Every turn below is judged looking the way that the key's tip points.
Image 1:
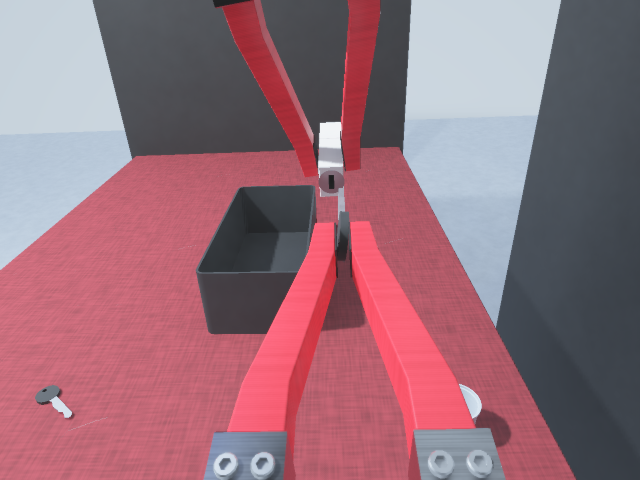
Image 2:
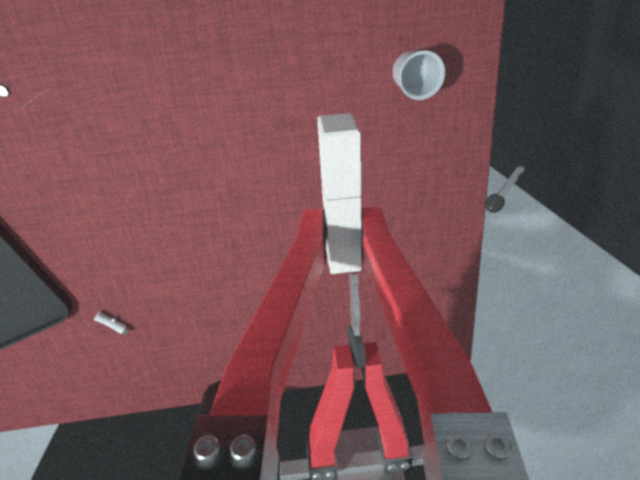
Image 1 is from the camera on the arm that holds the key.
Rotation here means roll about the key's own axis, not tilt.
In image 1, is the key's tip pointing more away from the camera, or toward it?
away
